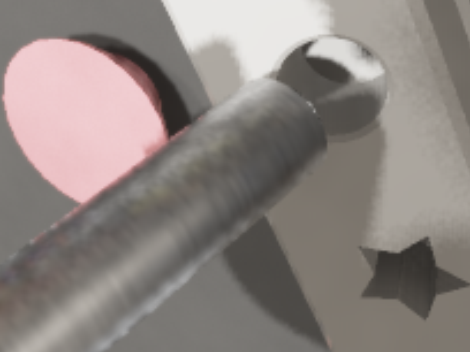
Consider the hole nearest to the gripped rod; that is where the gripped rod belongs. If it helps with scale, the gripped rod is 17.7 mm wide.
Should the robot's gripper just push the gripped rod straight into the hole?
Not yet. Tilt the gripped rod's tail end 21° right and 18° towards the camera, pivoting on its tip. Move the gripped rod 4 mm right and 2 mm towards the camera. Then guide it straight in.
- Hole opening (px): [328, 90]
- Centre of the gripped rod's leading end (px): [287, 120]
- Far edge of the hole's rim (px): [309, 133]
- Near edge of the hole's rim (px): [350, 44]
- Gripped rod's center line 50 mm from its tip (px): [48, 310]
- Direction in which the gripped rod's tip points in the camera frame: [0.75, -0.53, 0.39]
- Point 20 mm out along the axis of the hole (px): [305, 148]
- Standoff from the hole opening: 10 mm
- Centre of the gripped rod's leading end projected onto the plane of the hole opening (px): [300, 93]
